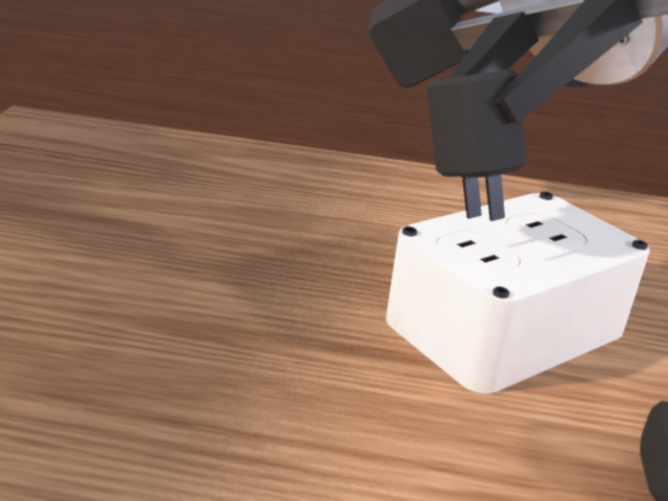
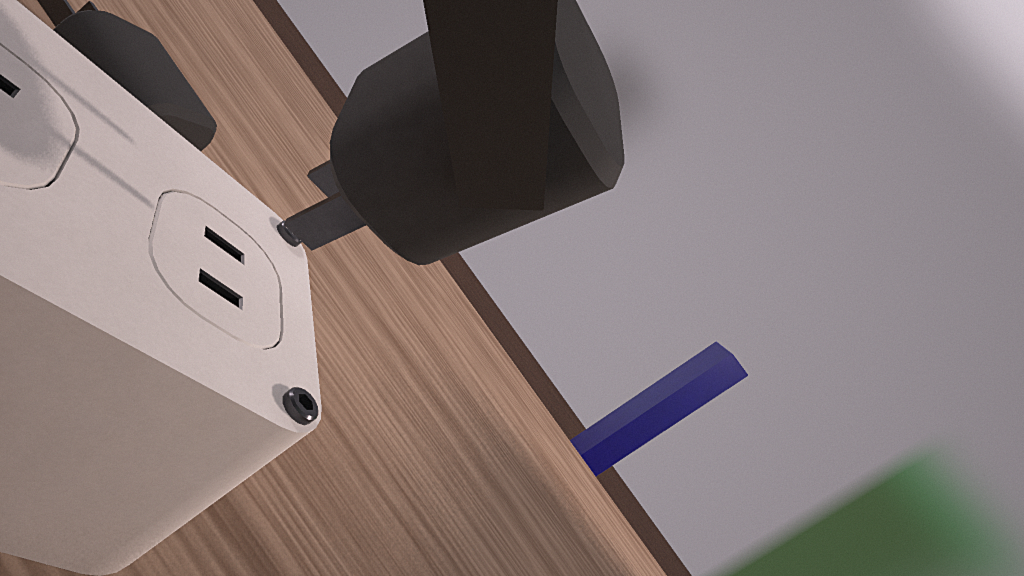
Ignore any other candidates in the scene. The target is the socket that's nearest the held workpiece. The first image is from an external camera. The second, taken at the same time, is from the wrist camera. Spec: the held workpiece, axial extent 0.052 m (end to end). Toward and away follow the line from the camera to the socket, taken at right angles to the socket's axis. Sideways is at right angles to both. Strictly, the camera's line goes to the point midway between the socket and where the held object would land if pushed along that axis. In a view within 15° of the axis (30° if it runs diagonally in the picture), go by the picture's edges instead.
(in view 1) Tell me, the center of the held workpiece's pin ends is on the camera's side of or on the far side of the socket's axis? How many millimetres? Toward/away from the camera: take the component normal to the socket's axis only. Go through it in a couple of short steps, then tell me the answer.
View 1: tip at (485, 218), socket at (477, 251)
View 2: tip at (308, 210), socket at (223, 266)
Let g be the gap along the axis, d the offset away from view 1's camera, and s the offset to the right in view 1
s ≈ 0.4 mm
In view 1 it looks 12.1 mm out along the axis: 0.89 g + 0.46 d = 12.1
In view 2 it looks 16.1 mm out along the axis: 0.89 g - 0.4 d + 0.2 s = 16.1
Solving: g = 16.0 mm, d = -4.6 mm
Answer: camera's side, 4.6 mm

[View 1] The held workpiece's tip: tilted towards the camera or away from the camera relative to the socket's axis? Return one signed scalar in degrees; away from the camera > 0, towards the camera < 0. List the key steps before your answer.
If it were straight, the held workpiece would be seen about 65° from end-on
It's seen about 80° from end-on
Its rear end leans 80 - 65 = 15° away from the camera, so its tip points towards the camera
Answer: -15

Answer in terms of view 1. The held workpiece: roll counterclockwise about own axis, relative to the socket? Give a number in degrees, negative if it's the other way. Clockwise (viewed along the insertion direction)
-4

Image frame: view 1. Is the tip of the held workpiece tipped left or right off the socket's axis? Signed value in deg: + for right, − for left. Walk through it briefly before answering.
Tip at (485, 218)
50 mm back along its center line: (471, 80)
If it were straight, that would be at (513, 86)
The difference has a component of 42.8 px left
At about 2.94 px/mm, that's 42.8 / 2.94 = 14.6 mm
Its rear end leans asin(14.6 / 50) = 17° that way, so its tip points right
Answer: +17
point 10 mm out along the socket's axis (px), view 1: (482, 227)
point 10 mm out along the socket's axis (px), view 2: (268, 230)
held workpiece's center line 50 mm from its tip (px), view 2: (578, 74)
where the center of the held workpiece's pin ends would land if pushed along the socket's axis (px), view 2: (239, 266)
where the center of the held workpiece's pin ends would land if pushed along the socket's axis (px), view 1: (477, 256)

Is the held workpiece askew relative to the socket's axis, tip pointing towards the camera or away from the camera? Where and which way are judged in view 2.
away

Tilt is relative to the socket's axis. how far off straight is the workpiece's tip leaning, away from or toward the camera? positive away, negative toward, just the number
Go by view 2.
+20°
